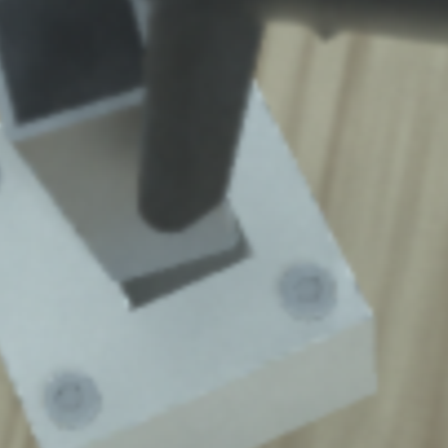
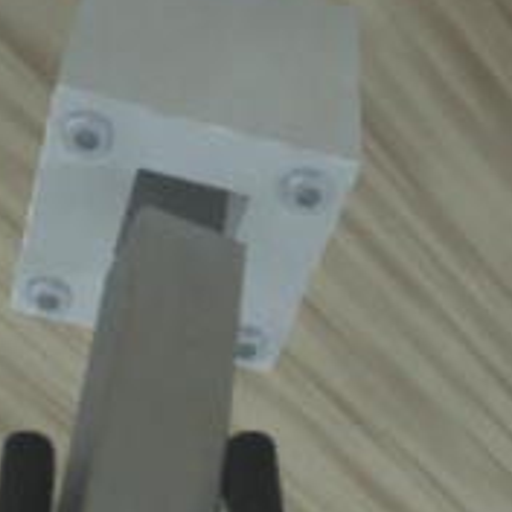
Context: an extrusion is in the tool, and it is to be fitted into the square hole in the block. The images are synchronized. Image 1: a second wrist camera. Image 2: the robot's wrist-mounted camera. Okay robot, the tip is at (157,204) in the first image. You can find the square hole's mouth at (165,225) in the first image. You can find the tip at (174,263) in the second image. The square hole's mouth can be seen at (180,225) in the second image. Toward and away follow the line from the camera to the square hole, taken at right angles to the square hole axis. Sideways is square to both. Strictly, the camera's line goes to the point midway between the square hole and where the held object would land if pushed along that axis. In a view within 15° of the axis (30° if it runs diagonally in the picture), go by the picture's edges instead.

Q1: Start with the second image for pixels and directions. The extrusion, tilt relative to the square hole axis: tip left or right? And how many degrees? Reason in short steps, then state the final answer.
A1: Tip at (174,263)
30 mm back along its center line: (147,435)
If it were straight, that would be at (150,428)
The difference has a component of 1.4 px left
At about 8.64 px/mm, that's 1.4 / 8.64 = 0.2 mm
Its rear end leans asin(0.2 / 30) = 0° that way
So: 0°

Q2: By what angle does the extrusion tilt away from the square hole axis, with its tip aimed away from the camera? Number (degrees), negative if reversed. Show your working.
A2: If it were straight, the extrusion would be seen about 40° from end-on
It's seen about 42° from end-on
Its rear end leans 42 - 40 = 2° away from the camera, so its tip points toward the camera
So: -2

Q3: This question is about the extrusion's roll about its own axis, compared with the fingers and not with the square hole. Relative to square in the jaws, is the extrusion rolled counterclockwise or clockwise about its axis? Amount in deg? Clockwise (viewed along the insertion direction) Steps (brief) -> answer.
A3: Across its tip, its midline runs from (122,243) to (225,282)
Square in the fingers, that would run from (118,258) to (230,267)
So it's rolled about 21° clockwise
So: clockwise, 21°

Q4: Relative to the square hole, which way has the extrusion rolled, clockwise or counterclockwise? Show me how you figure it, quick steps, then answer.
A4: Across its tip, its midline runs from (122,243) to (225,282)
Matched to the square hole, that would run from (120,249) to (228,276)
So it's rolled about 9° clockwise
So: clockwise

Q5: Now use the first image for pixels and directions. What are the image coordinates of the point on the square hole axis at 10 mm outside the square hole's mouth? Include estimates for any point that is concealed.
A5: (155,199)

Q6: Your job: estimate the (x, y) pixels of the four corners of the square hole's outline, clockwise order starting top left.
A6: (78,196), (199,140), (255,255), (130,312)

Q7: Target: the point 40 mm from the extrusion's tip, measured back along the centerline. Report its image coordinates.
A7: (89,79)

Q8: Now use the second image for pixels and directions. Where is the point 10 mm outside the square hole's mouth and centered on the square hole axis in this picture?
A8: (173,272)

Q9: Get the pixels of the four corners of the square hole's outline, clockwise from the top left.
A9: (137,166), (250,196), (219,280), (113,253)

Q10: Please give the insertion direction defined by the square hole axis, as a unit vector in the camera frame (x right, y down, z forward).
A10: [0.11, -0.68, 0.73]

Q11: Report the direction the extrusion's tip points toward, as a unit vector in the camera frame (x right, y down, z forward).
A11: [0.12, -0.70, 0.70]

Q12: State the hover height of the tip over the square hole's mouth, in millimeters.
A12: 8.1 mm

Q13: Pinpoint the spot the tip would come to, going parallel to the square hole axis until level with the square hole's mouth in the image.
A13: (180,225)

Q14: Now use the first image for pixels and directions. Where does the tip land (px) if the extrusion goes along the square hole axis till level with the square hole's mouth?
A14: (165,225)
